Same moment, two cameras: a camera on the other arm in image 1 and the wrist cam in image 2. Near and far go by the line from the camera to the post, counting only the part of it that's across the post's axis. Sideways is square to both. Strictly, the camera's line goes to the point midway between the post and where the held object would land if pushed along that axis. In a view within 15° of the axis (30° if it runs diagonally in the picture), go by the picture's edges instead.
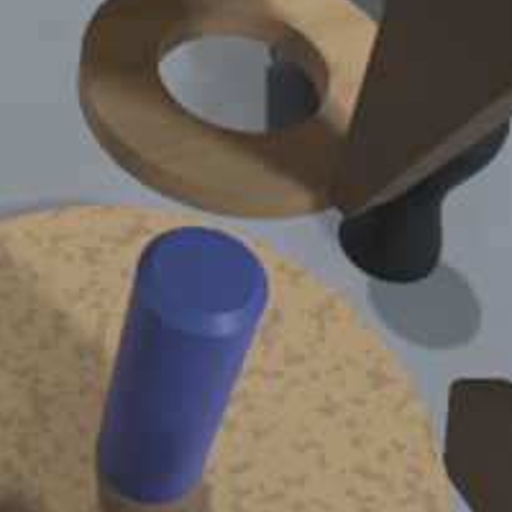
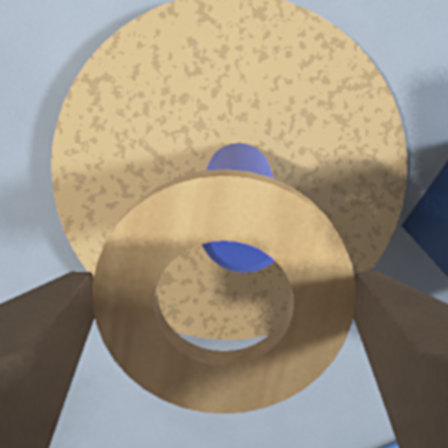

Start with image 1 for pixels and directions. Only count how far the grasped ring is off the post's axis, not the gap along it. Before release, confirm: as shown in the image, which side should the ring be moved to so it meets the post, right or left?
Right

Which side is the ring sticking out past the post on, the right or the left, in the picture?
left

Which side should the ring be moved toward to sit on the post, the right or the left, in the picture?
right

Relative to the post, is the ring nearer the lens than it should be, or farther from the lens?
Farther

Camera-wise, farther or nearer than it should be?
Farther
